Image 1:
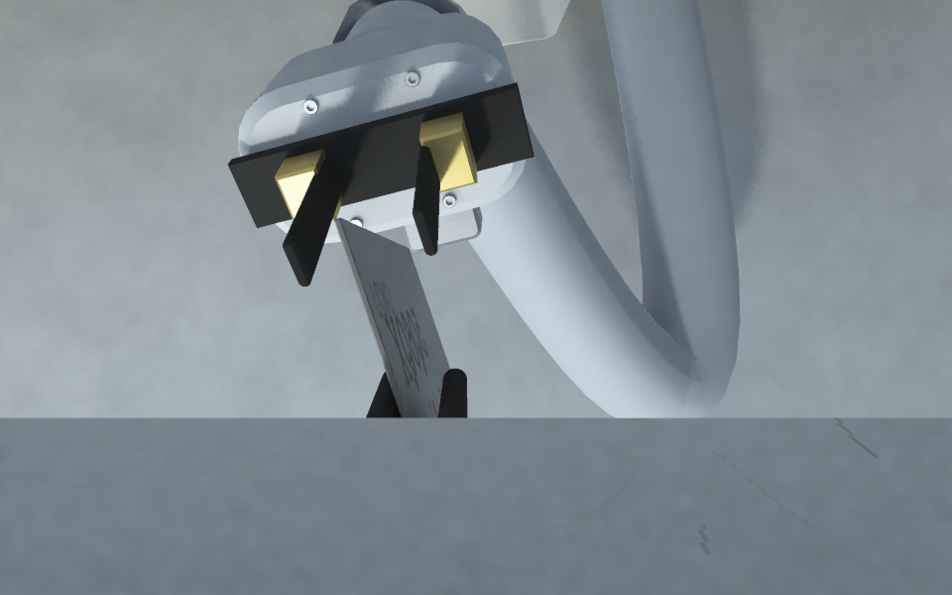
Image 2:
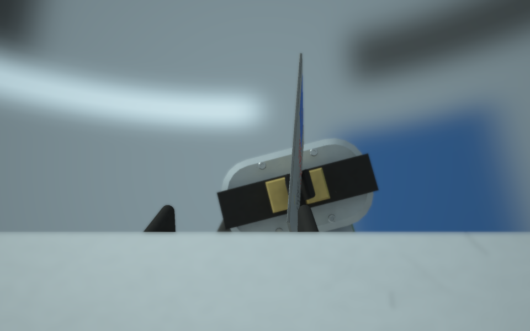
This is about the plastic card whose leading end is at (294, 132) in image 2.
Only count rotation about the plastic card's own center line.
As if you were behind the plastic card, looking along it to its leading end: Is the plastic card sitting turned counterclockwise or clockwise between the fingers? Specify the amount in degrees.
19° counterclockwise

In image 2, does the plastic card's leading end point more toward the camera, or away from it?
Toward

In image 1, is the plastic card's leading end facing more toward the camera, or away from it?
Away

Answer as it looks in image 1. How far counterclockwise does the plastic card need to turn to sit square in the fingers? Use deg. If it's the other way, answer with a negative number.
-19

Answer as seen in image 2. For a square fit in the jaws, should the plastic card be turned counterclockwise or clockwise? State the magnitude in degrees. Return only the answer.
19° counterclockwise
